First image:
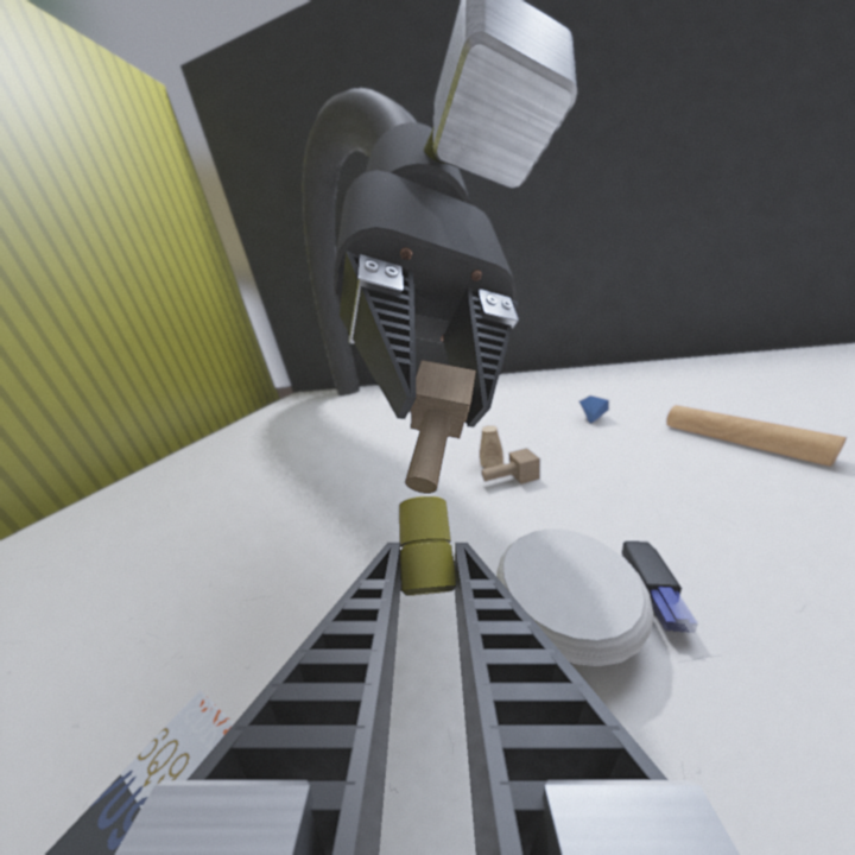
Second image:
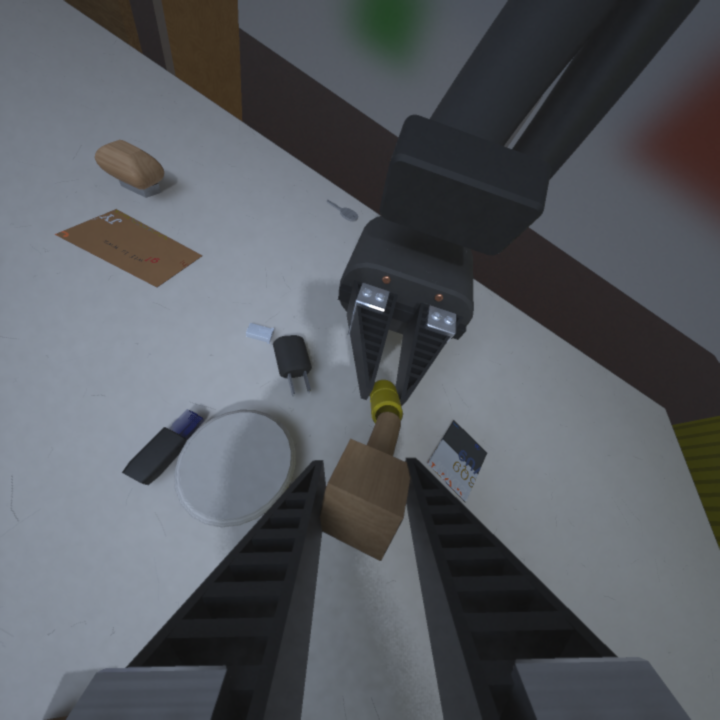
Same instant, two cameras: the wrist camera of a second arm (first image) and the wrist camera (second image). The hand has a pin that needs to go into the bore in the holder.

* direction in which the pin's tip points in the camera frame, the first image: [-0.20, 0.77, -0.61]
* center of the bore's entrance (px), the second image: [387, 415]
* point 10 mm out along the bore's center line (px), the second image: [390, 429]
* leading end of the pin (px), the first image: [420, 485]
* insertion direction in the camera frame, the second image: [0.00, -0.36, 0.93]

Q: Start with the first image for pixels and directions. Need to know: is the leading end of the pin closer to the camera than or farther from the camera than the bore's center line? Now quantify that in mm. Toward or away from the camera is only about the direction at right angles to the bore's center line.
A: 0 mm
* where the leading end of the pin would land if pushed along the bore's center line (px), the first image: [422, 503]
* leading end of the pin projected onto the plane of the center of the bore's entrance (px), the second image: [387, 415]
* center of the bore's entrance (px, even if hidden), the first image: [422, 503]
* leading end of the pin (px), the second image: [389, 422]
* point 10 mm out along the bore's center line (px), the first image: [420, 472]

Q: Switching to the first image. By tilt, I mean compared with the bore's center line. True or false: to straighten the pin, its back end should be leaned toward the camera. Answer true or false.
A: true

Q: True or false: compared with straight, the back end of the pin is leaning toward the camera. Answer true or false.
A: false

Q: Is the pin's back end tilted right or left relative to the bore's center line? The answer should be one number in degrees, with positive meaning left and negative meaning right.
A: -16

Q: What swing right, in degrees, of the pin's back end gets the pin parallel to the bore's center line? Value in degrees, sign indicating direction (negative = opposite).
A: -16
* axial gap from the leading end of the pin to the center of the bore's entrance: 6 mm
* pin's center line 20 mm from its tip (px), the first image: [433, 435]
